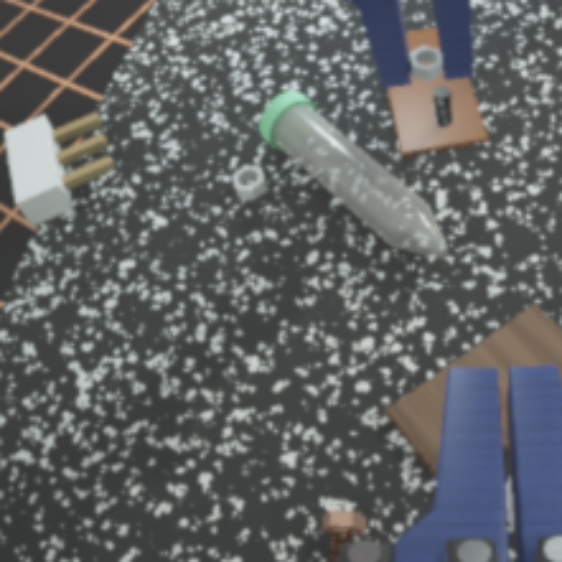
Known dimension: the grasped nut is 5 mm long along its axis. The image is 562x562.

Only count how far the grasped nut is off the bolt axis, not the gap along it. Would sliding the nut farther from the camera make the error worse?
No
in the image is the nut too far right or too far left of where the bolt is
too far left
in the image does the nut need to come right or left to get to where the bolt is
right
